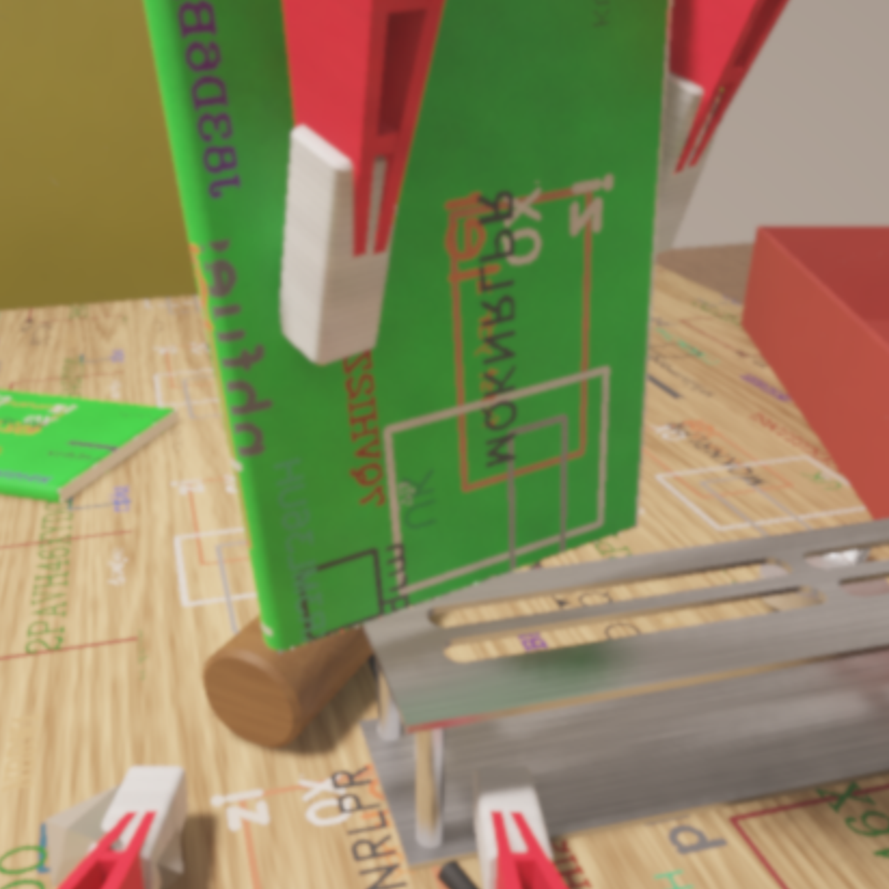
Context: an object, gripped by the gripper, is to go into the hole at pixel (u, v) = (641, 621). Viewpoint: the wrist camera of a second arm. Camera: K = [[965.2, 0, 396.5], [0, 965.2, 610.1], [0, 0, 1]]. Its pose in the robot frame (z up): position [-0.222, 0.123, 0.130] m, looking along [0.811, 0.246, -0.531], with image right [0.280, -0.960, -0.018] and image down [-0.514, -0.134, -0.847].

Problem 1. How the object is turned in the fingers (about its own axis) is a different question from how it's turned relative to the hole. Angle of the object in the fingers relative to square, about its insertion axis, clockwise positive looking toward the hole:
+11.6°

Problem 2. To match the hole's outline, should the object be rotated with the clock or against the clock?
with

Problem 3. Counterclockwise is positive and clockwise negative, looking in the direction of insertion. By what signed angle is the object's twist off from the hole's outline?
+13.4°

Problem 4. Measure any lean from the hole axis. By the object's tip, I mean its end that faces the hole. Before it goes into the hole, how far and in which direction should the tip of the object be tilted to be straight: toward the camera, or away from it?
1.6° toward the camera

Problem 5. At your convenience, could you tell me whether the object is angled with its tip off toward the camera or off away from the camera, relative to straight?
Away

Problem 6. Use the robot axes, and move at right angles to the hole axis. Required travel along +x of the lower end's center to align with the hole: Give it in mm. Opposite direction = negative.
11

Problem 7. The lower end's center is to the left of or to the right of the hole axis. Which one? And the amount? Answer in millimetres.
Left, 32 mm

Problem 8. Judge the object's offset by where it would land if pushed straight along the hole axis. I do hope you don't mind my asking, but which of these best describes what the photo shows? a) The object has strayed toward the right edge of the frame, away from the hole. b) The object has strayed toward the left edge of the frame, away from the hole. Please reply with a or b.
b

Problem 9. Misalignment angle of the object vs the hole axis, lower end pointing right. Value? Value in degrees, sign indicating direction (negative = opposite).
3.3

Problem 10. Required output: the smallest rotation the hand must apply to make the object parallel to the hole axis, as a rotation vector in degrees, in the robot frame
[3, 2, 0]

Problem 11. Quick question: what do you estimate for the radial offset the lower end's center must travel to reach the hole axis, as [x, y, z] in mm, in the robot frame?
[10.7, -31.5, 0.0]

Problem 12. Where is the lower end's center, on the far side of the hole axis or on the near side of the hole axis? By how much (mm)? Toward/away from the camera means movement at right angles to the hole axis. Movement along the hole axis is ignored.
Near side, 7 mm

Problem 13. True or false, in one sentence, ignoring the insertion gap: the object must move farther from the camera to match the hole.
True, it must move farther from the camera.
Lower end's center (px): (463, 581)
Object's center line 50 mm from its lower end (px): (448, 298)
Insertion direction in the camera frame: [0.02, 0.85, 0.53]
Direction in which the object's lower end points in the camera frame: [0.08, 0.84, 0.54]
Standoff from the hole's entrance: 10 mm
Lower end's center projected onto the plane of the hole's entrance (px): (462, 628)
